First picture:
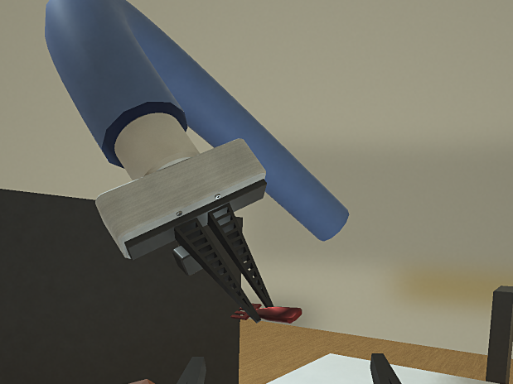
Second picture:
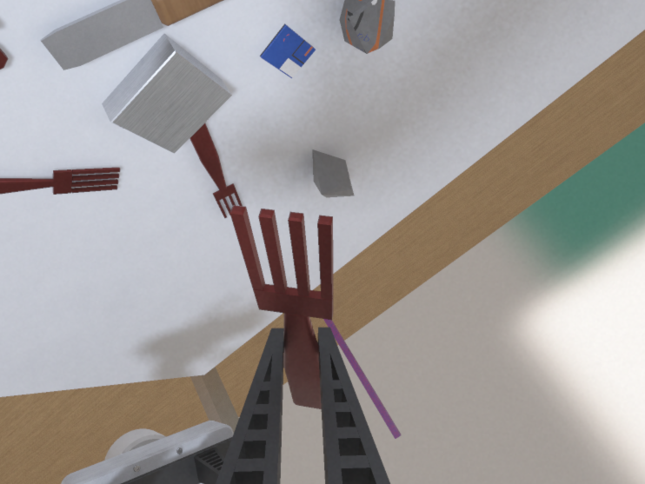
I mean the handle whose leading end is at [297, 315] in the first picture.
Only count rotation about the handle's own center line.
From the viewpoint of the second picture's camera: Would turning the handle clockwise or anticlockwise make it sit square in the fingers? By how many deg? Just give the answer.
12 degrees anticlockwise

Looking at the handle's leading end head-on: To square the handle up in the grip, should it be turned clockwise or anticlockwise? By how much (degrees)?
12 degrees clockwise

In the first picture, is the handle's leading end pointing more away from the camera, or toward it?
toward
